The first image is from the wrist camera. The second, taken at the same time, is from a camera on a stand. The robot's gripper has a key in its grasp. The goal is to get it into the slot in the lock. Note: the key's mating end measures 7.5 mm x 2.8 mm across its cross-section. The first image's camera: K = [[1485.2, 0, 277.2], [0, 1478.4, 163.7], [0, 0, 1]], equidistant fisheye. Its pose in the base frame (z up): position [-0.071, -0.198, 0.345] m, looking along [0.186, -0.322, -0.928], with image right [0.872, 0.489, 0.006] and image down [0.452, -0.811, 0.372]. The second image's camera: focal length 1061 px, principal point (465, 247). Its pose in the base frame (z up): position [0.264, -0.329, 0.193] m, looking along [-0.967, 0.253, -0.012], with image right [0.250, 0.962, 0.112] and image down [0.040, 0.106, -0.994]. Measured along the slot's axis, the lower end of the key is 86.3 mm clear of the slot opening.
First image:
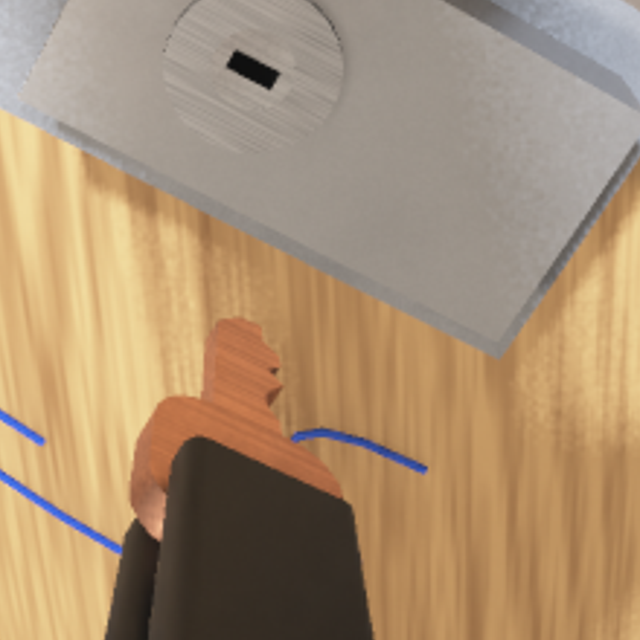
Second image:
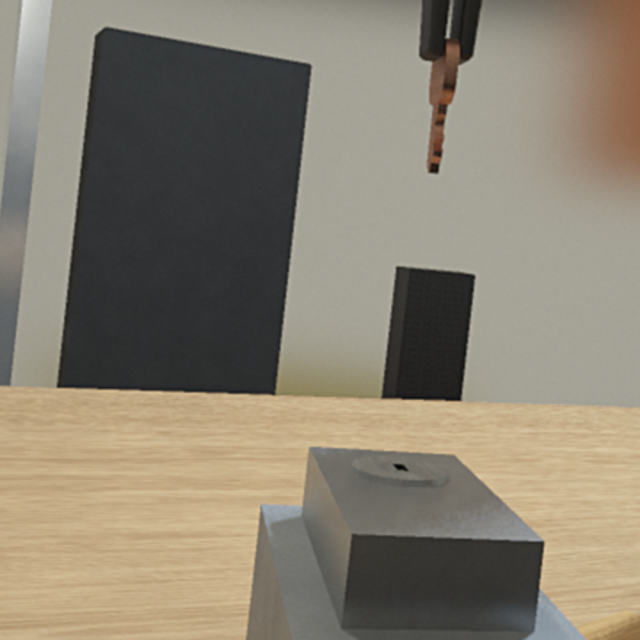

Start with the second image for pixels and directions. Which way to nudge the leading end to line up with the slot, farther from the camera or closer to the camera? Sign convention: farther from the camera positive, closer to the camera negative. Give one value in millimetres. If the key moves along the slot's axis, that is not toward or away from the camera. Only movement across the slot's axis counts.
0
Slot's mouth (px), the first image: (253, 69)
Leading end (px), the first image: (244, 331)
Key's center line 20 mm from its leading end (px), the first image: (241, 436)
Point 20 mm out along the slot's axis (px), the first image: (251, 112)
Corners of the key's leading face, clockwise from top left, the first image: (241, 317), (260, 326), (247, 346), (228, 337)
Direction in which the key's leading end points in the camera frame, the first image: [0.00, -0.38, 0.93]
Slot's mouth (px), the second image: (400, 467)
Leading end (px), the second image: (433, 173)
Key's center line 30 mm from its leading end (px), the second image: (444, 70)
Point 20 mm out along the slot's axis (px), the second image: (408, 399)
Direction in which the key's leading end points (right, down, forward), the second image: [-0.11, 0.99, 0.02]
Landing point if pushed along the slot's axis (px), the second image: (399, 467)
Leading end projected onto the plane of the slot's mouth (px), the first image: (252, 71)
